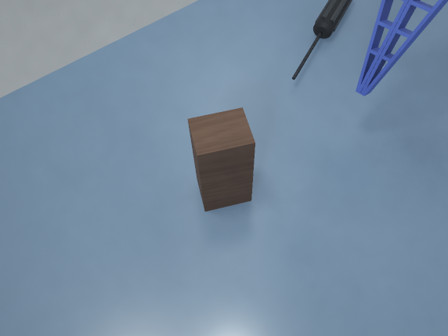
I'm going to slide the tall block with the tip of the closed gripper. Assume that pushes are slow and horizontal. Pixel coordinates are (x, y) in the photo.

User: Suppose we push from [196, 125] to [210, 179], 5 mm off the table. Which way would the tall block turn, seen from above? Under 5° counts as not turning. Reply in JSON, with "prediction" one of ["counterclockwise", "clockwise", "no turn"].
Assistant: {"prediction": "counterclockwise"}
